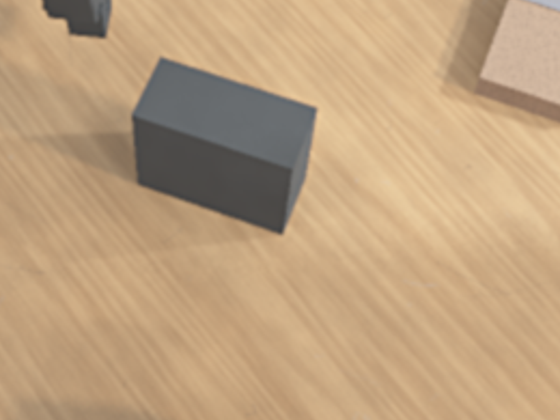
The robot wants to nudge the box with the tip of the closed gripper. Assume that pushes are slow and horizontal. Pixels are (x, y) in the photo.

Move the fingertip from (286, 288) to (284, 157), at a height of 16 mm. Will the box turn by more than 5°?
Yes.
